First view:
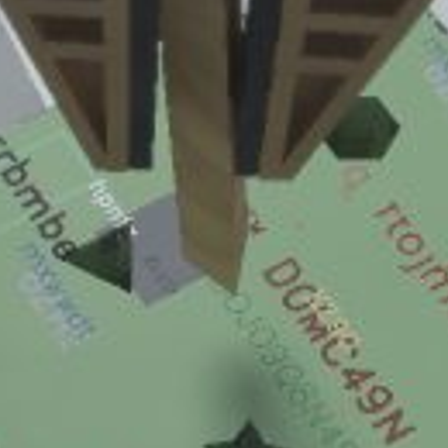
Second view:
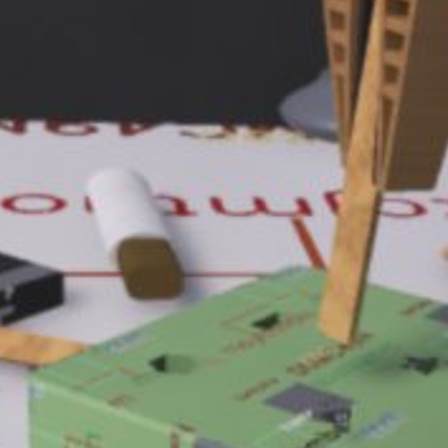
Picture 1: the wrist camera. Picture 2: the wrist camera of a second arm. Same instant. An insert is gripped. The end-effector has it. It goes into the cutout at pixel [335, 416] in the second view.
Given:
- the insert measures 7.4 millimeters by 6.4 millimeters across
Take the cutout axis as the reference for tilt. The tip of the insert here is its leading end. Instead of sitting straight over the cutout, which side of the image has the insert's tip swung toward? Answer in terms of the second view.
Left
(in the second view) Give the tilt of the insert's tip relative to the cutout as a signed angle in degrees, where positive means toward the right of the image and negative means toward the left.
-6°
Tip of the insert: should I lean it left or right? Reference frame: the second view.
Right.
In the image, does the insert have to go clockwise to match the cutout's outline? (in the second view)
No.
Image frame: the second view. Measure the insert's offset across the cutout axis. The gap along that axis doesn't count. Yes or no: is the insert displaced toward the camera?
No
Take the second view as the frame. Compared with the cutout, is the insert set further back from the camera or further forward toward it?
Further back
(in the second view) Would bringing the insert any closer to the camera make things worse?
No
